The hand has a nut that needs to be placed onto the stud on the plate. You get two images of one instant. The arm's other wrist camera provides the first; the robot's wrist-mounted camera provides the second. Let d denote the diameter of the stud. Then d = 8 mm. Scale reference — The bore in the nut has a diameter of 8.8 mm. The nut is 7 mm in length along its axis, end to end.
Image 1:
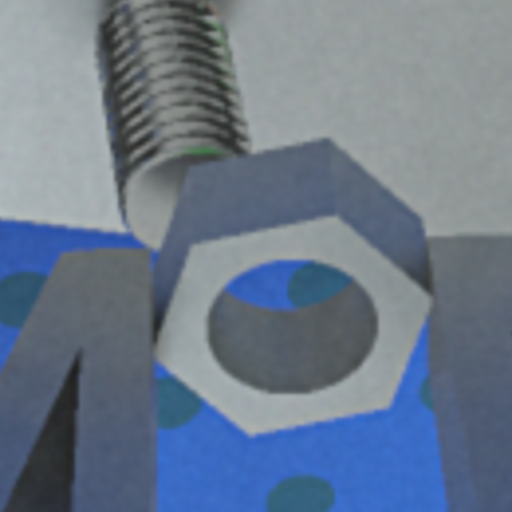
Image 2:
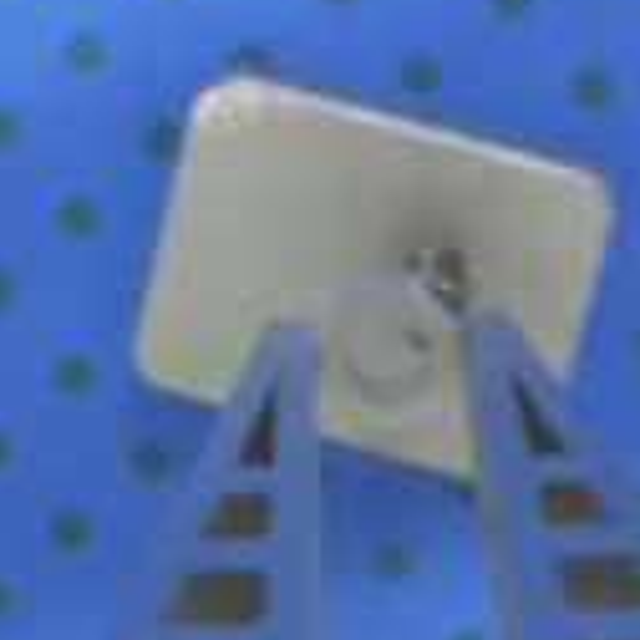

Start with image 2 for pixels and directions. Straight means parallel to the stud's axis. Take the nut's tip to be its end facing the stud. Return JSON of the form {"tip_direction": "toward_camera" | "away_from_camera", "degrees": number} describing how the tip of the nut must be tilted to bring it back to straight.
{"tip_direction": "away_from_camera", "degrees": 3}
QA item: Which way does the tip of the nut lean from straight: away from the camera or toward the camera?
The tip leans 3° toward the camera.
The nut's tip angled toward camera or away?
toward
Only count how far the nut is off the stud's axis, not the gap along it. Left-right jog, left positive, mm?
-4.3 mm
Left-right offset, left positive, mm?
4.3 mm
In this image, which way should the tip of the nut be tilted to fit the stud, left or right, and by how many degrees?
Right, 7 degrees
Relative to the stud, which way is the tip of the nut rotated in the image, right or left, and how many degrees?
Left, 7 degrees
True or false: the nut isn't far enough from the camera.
False
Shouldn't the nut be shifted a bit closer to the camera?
Yes
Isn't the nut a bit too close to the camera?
No
